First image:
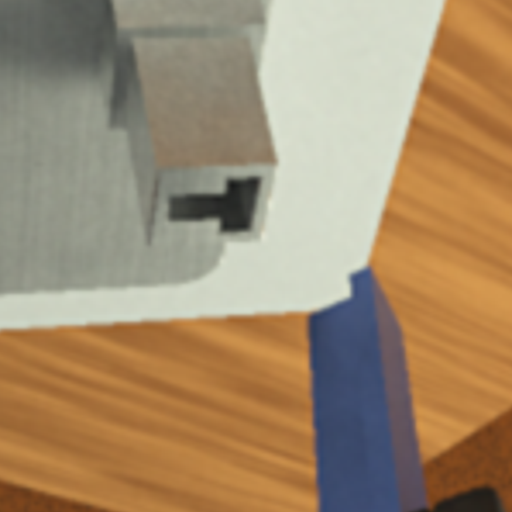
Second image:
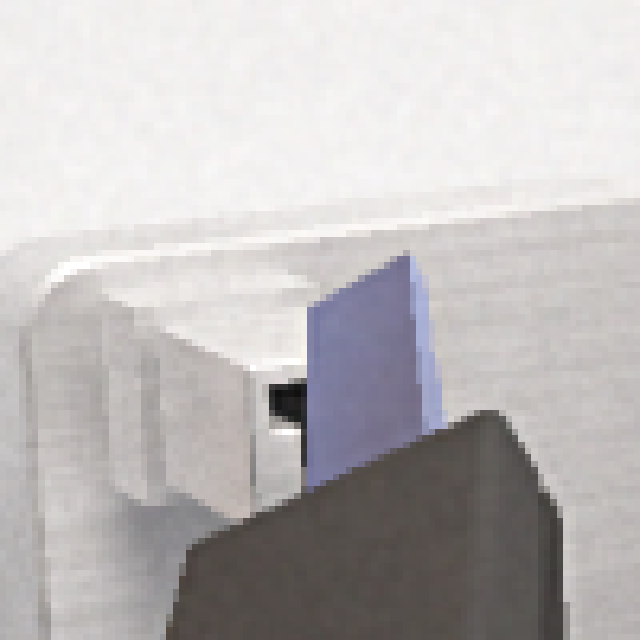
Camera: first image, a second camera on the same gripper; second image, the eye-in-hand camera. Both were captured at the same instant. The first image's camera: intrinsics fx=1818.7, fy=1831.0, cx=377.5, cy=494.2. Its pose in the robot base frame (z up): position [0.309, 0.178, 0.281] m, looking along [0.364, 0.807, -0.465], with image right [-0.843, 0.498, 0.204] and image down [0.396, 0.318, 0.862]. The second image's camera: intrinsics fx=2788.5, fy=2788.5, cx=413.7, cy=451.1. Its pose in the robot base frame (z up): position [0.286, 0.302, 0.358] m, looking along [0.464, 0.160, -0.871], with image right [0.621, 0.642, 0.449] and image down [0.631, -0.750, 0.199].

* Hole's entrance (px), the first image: (211, 208)
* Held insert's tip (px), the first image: (349, 312)
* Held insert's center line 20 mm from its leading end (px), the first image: (358, 403)
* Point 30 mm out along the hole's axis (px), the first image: (254, 415)
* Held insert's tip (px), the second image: (387, 327)
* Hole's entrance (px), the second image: (328, 438)
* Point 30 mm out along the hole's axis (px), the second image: (491, 513)
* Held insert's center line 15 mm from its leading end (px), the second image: (392, 405)
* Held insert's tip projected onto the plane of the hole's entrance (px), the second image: (291, 292)
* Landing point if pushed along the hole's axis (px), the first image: (320, 188)

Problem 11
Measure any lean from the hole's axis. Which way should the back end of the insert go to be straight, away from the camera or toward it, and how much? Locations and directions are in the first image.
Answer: Away from the camera, 27 degrees.

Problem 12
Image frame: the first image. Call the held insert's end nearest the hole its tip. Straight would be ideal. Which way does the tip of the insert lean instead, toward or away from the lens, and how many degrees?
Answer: Away from the lens, 27°

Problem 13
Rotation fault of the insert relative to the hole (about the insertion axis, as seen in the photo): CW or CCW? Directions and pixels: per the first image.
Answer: CCW

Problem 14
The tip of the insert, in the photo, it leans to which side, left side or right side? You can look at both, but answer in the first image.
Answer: right

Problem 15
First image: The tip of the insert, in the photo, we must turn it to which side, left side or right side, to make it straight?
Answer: left

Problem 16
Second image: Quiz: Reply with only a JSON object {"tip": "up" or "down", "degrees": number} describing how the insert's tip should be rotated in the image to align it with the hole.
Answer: {"tip": "down", "degrees": 22}

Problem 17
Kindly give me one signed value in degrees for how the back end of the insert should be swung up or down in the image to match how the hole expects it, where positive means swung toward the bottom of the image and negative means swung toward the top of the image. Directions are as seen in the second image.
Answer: -22°
